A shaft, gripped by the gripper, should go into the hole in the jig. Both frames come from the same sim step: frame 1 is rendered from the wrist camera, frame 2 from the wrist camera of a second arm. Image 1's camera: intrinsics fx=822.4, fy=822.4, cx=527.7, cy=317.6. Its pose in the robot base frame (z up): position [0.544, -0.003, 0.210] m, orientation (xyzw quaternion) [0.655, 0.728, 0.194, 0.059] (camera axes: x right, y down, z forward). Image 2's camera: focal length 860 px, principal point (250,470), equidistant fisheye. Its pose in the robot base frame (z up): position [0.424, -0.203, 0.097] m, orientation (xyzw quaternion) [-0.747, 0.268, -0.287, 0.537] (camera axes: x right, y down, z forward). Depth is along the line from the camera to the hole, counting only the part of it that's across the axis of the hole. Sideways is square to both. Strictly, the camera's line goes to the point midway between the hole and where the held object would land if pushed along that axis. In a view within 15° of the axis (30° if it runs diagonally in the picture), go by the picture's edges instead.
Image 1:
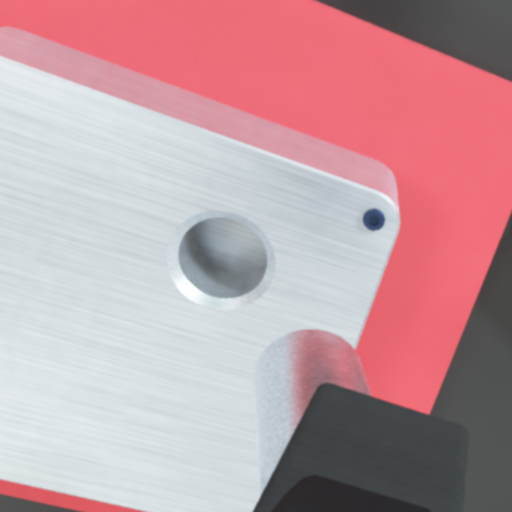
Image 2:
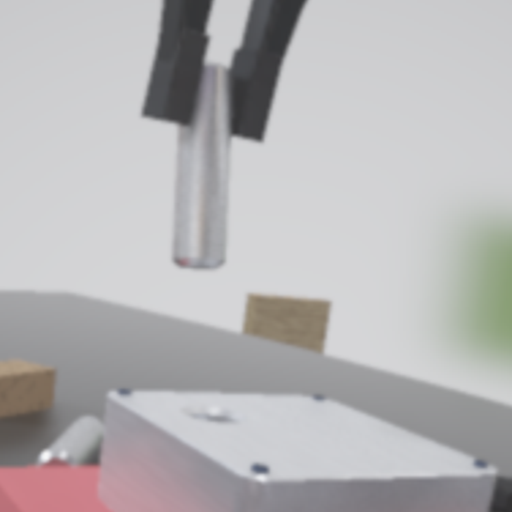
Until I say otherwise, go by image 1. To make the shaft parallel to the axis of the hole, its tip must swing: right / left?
Right
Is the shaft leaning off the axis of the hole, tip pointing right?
No
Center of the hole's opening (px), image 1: (221,261)
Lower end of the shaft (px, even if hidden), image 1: (307,372)
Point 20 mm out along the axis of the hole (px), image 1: (201,295)
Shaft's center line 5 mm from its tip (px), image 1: (310,386)
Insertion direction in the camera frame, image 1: [-0.17, -0.36, 0.92]
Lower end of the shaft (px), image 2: (198,267)
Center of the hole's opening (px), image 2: (215,414)
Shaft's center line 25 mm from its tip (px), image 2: (201,186)
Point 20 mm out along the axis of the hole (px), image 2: (224,346)
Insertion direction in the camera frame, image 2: [-0.14, 0.96, 0.26]
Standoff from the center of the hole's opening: 41 mm
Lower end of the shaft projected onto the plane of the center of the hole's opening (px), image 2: (181,399)
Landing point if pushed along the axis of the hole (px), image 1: (323,287)
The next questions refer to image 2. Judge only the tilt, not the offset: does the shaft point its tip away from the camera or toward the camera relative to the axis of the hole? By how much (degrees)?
7° toward
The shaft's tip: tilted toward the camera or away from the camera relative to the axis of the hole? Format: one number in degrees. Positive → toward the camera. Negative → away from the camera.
7
